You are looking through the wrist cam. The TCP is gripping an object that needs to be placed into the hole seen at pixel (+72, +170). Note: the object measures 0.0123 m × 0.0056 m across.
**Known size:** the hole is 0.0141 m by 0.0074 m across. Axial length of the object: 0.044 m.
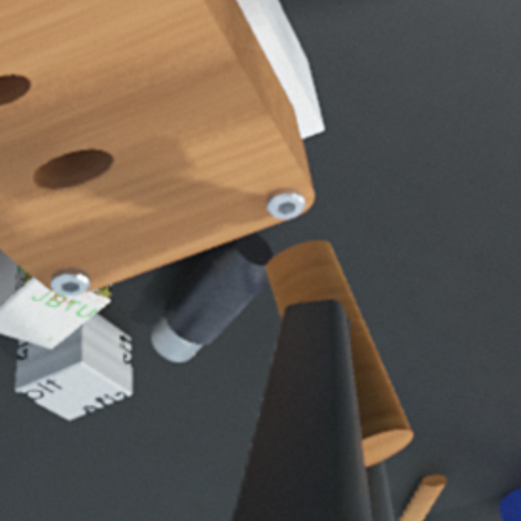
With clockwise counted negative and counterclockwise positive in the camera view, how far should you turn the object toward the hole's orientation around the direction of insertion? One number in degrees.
+6°

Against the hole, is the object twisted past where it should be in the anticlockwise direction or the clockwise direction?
clockwise

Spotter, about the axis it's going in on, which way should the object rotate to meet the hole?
Counterclockwise

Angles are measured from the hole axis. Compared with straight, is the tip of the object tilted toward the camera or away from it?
The tip is tilted 15° away from the camera.

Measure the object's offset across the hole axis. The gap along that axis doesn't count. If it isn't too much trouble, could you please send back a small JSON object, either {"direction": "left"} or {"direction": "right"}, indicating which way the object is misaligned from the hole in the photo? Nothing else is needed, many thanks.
{"direction": "right"}

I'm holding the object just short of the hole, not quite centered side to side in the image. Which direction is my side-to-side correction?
Leftward.

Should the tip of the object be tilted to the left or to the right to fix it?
The tip should be tilted to the right.

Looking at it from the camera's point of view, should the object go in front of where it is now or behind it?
front

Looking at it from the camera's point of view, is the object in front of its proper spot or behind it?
behind

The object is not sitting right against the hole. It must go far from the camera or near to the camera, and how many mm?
Near to the camera, by 14.0 mm.
